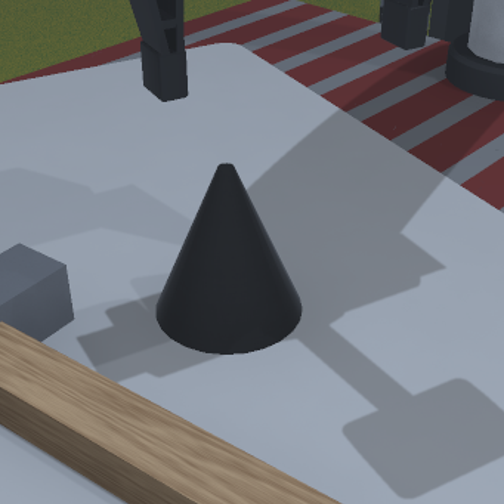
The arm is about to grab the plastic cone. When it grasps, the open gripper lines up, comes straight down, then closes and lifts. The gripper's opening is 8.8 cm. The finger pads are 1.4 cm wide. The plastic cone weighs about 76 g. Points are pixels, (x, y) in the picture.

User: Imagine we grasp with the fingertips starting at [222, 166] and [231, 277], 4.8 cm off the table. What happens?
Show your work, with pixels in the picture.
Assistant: Way in: clear.
The fingers overlap it by 2.1 cm from their tips.
Width at the pads: 2.3 cm
Once gripped, the pads press on it about 25° from head-on.
Weight: about 76 g
Center of mass: [228, 271], 0.0 cm horizontally from the middle of where it's gripped
The pads can hold that.
Answer: It's held firmly, and lifts cleanly.
